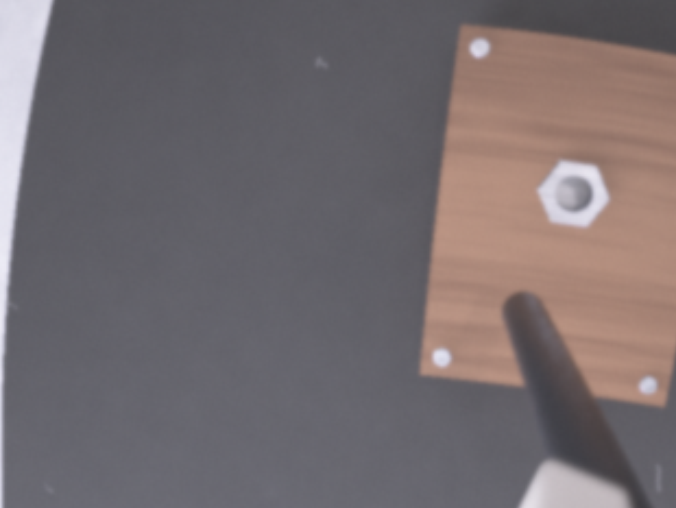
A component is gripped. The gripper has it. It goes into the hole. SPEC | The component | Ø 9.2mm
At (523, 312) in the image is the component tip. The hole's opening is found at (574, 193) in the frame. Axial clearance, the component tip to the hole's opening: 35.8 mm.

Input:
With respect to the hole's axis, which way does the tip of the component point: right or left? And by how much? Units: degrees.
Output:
left, 6 degrees
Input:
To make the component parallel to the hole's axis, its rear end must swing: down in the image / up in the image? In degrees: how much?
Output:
up, 3 degrees
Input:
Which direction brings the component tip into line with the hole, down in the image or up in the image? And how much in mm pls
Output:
up, 23 mm
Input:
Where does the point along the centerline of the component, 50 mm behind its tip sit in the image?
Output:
(557, 391)
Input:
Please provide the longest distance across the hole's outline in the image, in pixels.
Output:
39 px
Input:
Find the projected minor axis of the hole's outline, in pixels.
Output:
37 px
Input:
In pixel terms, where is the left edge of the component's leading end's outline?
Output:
(501, 312)
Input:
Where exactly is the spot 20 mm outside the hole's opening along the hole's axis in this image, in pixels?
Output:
(579, 198)
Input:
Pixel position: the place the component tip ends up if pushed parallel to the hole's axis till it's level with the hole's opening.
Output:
(524, 284)
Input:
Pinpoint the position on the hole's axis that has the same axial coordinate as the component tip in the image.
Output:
(583, 202)
